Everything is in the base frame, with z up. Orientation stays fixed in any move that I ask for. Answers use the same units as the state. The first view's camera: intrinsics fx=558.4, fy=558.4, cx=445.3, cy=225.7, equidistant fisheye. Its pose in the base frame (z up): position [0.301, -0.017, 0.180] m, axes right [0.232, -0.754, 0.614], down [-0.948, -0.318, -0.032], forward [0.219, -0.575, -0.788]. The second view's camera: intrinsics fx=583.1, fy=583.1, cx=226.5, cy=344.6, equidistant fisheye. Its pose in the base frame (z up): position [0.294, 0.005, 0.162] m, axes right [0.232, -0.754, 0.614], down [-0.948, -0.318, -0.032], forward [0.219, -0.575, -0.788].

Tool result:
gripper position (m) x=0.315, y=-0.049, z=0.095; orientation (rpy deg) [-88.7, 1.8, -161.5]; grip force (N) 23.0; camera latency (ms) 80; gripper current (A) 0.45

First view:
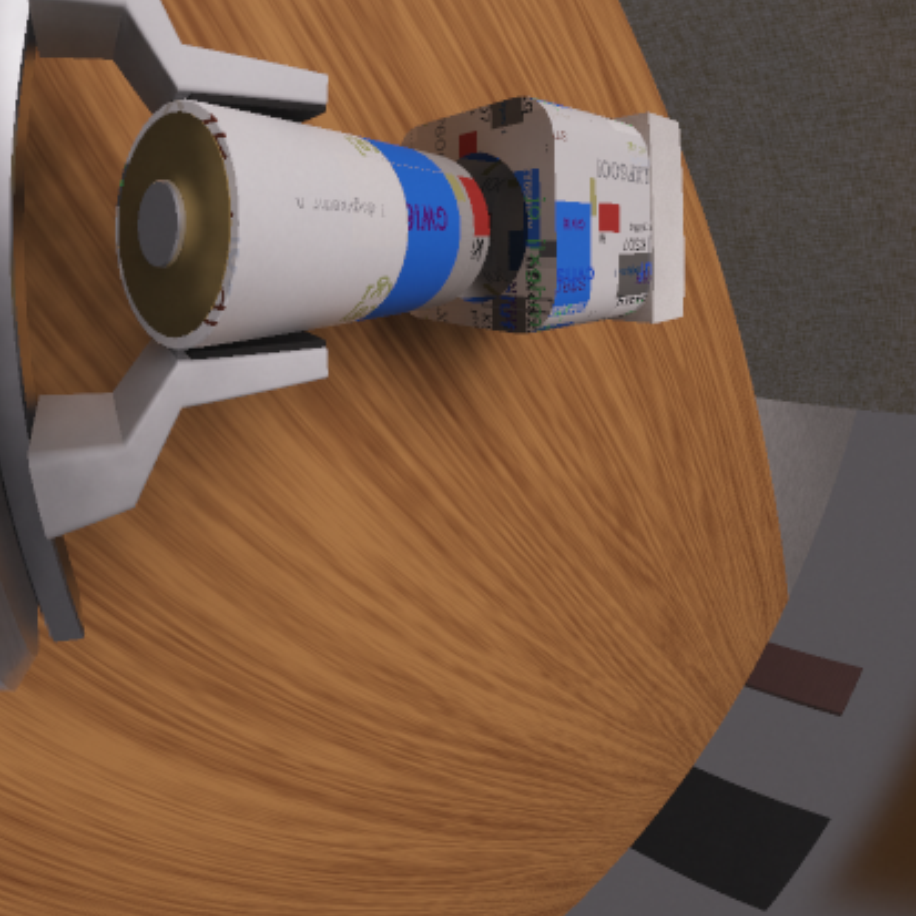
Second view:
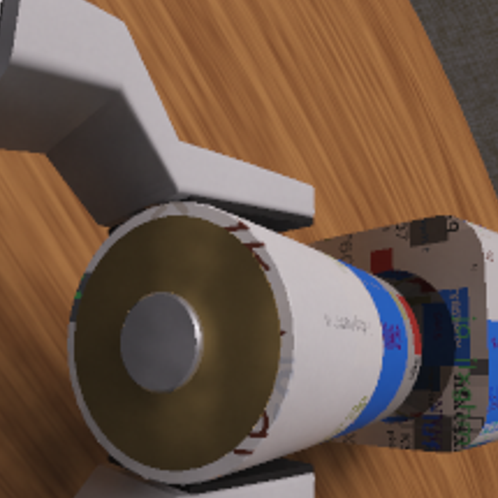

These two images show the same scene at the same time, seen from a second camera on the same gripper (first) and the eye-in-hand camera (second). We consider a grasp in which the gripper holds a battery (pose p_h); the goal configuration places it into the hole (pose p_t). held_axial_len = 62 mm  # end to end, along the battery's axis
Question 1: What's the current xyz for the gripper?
x=0.315, y=-0.049, z=0.095
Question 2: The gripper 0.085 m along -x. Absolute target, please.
x=0.230, y=-0.049, z=0.095
